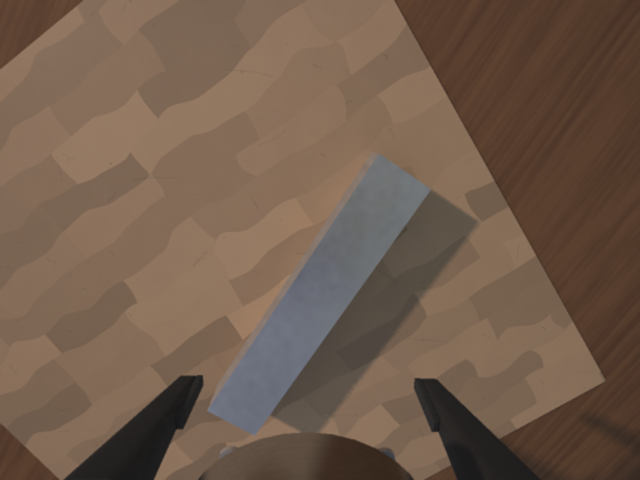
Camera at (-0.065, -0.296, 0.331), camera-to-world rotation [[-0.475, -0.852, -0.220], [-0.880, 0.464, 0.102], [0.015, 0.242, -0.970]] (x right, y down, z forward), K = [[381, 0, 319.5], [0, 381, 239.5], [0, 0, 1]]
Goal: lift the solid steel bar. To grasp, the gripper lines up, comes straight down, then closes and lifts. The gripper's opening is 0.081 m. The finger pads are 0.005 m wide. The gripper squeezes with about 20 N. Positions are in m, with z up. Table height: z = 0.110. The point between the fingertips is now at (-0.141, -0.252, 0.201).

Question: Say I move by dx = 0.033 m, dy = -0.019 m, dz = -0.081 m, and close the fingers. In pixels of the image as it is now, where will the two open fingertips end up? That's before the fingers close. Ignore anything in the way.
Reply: (240, 235) and (382, 237)

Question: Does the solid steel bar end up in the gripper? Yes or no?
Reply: No

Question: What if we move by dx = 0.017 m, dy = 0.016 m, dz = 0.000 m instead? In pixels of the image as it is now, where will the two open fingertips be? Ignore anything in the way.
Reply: (143, 361) and (357, 364)

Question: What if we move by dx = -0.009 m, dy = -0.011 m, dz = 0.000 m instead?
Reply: (240, 385) and (449, 388)

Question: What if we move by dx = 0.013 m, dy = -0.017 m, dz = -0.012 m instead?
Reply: (229, 318) and (429, 321)

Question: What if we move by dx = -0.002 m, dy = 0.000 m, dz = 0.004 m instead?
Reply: (203, 390) and (418, 393)
